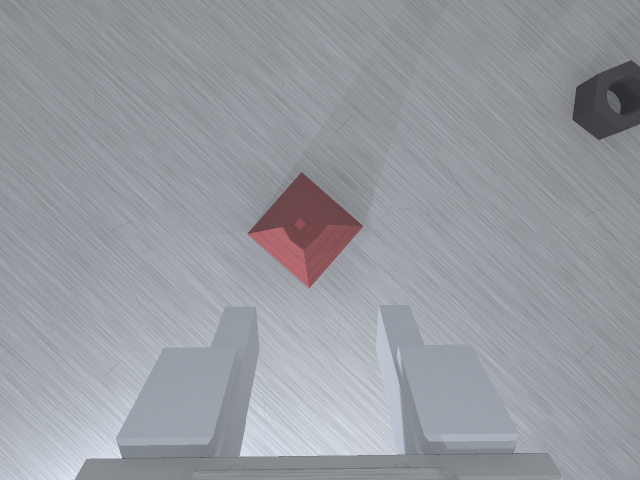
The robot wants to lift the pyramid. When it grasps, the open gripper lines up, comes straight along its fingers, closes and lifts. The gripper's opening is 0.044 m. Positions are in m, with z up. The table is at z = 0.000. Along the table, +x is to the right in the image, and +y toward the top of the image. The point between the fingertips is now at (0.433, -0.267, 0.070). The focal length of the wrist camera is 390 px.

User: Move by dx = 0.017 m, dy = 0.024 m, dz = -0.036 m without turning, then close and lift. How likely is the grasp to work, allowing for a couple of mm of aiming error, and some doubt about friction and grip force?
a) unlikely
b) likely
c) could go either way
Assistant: a
